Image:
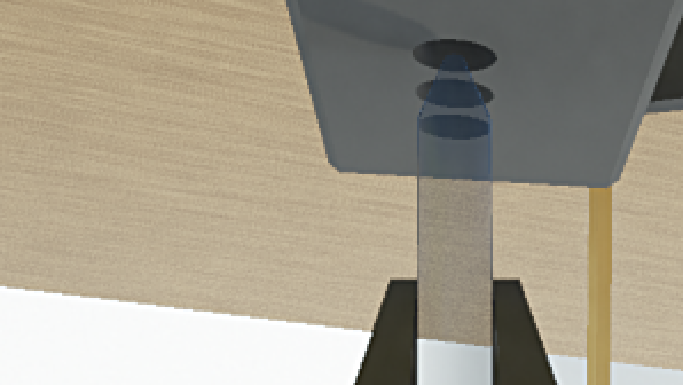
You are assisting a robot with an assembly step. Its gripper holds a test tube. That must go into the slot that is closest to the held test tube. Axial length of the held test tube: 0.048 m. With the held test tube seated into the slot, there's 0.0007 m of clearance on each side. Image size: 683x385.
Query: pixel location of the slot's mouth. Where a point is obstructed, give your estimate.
(454, 56)
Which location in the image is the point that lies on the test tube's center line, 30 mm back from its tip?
(454, 313)
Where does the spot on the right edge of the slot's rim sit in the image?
(496, 59)
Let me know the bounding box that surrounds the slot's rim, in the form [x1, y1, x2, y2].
[412, 39, 496, 72]
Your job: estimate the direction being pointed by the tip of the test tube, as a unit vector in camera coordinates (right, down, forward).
[-0.01, -0.97, 0.26]
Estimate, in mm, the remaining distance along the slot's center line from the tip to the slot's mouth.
0.2 mm
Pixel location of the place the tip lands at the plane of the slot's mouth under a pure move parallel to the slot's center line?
(454, 56)
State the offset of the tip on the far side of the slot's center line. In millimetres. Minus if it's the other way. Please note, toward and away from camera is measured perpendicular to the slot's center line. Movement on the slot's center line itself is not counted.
0.0
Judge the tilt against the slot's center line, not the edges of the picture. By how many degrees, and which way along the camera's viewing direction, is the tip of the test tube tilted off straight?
3° away from the camera
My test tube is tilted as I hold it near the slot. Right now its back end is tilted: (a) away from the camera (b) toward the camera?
b
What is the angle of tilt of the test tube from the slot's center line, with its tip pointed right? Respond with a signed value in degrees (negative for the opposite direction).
-4
